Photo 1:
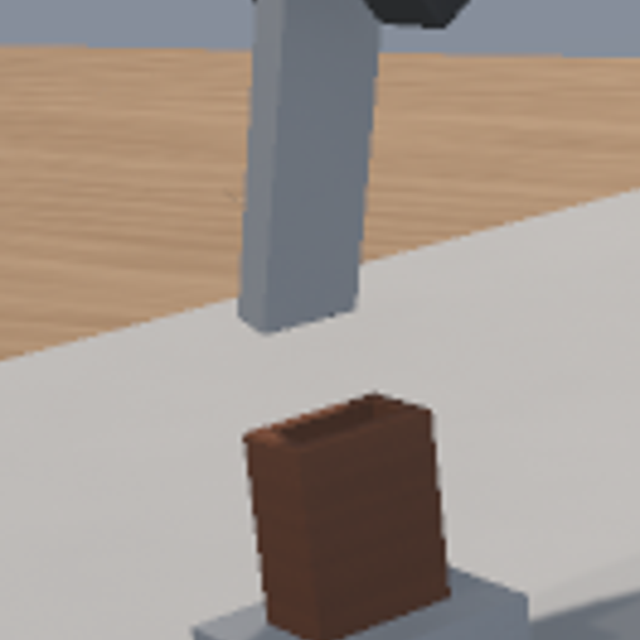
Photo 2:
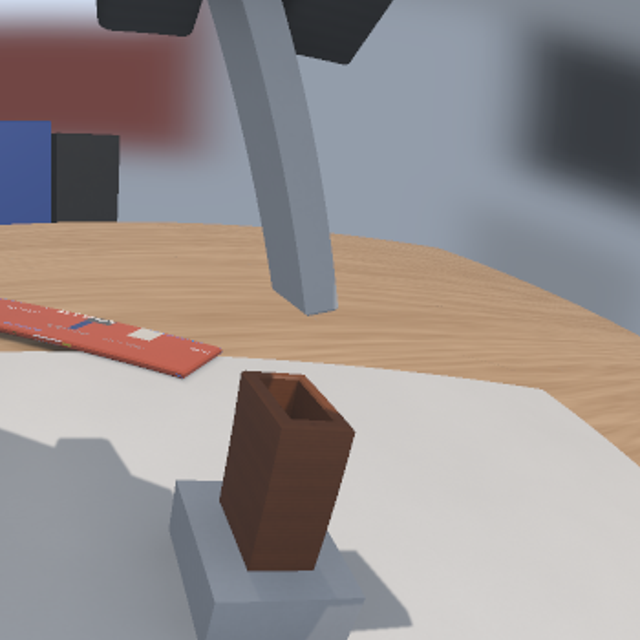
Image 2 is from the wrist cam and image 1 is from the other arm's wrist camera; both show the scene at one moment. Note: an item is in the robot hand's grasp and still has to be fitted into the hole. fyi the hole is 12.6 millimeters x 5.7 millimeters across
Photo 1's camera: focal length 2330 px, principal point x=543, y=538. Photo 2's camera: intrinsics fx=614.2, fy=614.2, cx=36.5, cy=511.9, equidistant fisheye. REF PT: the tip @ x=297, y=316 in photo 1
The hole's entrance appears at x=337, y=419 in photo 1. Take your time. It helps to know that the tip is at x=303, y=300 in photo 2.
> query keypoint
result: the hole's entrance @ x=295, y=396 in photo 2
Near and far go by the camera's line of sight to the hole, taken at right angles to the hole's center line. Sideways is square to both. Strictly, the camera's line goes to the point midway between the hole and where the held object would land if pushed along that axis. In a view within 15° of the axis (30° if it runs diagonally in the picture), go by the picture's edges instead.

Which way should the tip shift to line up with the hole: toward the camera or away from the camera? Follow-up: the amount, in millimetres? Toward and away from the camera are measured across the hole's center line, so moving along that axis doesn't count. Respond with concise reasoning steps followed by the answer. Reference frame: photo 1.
Photo 1: tip at x=297, y=316, hole at x=337, y=419
Photo 2: tip at x=303, y=300, hole at x=295, y=396
Let g be the gap along the axis, d the offset away from photo 1's camera, and s the offset to the right in photo 1
s ≈ -2.7 mm
In photo 1 it looks 10.3 mm out along the axis: 0.95 g + 0.3 d = 10.3
In photo 2 it looks -1.1 mm across the axis (right is positive): 0.99 d - 0.15 s = -1.1
Solving: g = 11.3 mm, d = -1.5 mm
So: away, 1.5 mm
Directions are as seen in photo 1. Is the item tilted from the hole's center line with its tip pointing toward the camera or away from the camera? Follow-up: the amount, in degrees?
away, 14°
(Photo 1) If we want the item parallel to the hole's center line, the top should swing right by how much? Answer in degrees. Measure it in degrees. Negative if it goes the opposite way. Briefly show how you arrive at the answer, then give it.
Tip at x=297, y=316
30 mm back along its center line: x=319, y=20
If it were straight, that would be at x=259, y=0
The difference has a component of 56.3 px right
At about 11.14 px/mm, that's 56.3 / 11.14 = 5.1 mm
Its top leans asin(5.1 / 30) = 10° that way, so its tip points left
So: -10
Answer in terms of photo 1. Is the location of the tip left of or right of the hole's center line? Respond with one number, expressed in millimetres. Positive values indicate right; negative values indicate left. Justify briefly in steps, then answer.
Tip at x=297, y=316, hole at x=337, y=419
Gap along the axis ≈ 11.3 mm
Pushed straight in, it lands at x=310, y=427
Its miss has a component of 28.0 px left
Scale that way ≈ 10.25 px/mm
Offset = 28.0 / 10.25 = 2.7 mm
So: -2.7
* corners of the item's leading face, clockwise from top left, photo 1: x=237, y=319, x=330, y=294, x=356, y=312, x=262, y=338
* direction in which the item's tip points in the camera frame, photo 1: [-0.12, 0.83, 0.54]
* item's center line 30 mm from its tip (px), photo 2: x=255, y=48
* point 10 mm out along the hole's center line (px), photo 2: x=309, y=318
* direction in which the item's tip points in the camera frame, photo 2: [0.29, 0.78, 0.55]
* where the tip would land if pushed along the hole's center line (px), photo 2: x=289, y=386
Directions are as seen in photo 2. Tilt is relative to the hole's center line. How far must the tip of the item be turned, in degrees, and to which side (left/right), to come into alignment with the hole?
15 degrees, left
